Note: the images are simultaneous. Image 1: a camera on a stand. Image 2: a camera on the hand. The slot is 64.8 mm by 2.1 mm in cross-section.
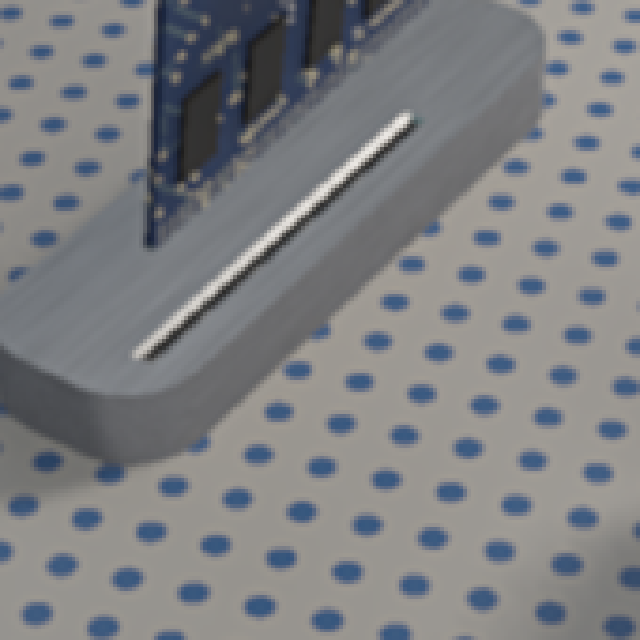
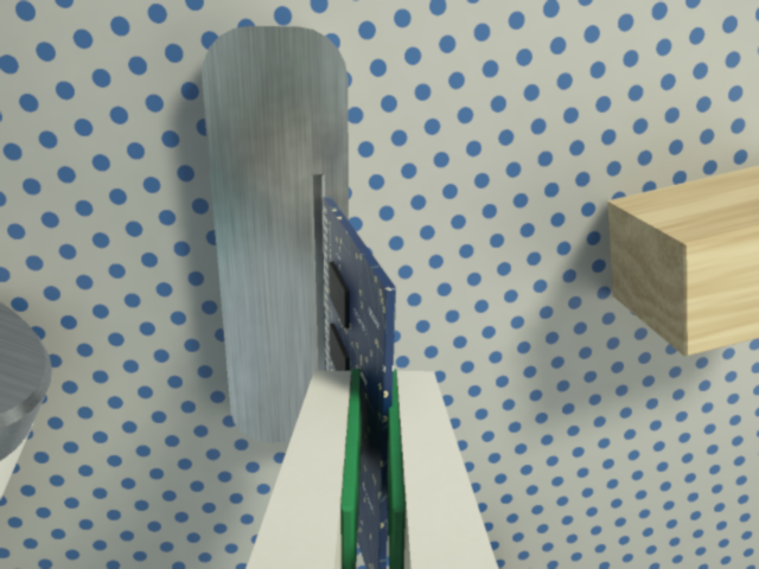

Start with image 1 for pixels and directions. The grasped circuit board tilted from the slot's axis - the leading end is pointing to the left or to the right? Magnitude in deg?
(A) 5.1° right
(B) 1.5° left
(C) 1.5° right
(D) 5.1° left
D
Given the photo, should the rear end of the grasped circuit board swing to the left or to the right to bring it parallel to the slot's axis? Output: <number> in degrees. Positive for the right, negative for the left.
-5.1
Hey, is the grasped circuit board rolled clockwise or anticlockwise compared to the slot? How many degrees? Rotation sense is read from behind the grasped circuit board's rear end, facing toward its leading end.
0.0°
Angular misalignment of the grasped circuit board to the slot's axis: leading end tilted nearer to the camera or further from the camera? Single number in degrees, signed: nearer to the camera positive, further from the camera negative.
-7.0
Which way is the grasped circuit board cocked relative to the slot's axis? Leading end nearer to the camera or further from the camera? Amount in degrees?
7.0° further
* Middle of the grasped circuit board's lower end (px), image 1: (292, 121)
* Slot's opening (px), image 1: (286, 231)
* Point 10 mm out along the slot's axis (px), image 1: (284, 175)
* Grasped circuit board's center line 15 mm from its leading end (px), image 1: (300, 39)
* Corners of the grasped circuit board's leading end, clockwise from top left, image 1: (148, 243), (414, 4), (423, 9), (158, 248)
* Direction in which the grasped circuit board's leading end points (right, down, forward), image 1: [-0.09, 0.72, 0.69]
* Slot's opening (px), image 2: (320, 302)
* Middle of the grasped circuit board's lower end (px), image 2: (328, 332)
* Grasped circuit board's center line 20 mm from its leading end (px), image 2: (348, 379)
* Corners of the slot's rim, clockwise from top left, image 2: (313, 179), (321, 179), (326, 407), (319, 408)
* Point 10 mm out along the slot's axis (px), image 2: (322, 318)
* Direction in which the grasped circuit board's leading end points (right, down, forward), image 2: [-0.27, -0.40, 0.87]
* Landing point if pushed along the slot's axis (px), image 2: (324, 299)
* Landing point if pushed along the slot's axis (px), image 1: (295, 231)
